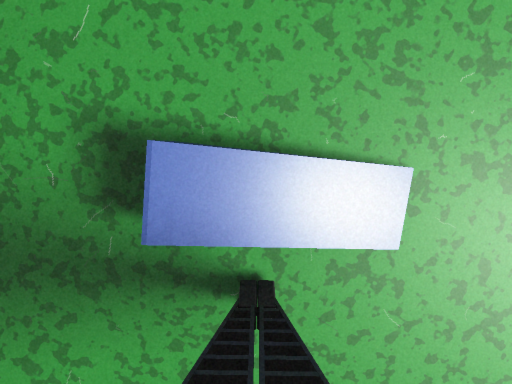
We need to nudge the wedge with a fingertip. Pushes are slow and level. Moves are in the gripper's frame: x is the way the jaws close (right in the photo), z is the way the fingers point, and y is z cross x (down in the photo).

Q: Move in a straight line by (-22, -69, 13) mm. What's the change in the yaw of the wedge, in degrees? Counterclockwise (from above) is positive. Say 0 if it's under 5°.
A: -26
